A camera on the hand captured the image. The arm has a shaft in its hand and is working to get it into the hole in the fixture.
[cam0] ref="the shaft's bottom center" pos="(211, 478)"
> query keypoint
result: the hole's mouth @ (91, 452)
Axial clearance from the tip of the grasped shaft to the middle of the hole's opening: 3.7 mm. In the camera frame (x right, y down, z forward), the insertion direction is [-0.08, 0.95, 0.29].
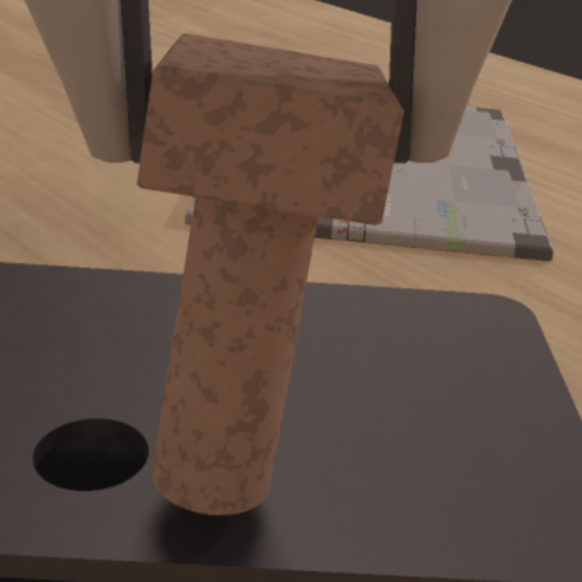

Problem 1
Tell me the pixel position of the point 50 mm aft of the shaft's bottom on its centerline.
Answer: (279, 73)
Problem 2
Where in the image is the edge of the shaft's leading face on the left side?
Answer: (151, 473)
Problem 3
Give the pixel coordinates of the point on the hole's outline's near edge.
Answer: (86, 491)
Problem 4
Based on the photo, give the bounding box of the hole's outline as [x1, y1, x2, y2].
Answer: [32, 418, 149, 491]
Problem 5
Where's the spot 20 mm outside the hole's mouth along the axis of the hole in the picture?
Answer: (93, 314)
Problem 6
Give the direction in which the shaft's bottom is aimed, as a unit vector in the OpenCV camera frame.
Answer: [-0.17, 0.97, 0.18]
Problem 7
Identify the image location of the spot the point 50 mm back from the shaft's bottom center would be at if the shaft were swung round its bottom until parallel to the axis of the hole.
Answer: (234, 79)
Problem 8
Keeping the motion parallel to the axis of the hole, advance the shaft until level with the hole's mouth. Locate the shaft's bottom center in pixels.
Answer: (209, 503)
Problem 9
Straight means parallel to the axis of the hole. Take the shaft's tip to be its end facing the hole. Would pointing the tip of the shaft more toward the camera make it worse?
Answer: Yes
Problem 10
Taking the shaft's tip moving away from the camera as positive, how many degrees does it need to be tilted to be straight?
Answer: 5.5°
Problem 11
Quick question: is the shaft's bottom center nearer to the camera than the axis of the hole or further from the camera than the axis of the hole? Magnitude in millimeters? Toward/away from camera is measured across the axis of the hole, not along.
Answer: Nearer, 10.0 mm
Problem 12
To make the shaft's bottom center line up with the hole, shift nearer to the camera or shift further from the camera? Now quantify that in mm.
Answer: Further, 10.0 mm
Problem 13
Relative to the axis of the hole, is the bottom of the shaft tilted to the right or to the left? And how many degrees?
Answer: Left, 6.1°
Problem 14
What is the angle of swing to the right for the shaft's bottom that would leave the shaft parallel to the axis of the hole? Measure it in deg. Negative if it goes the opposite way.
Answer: 6.1
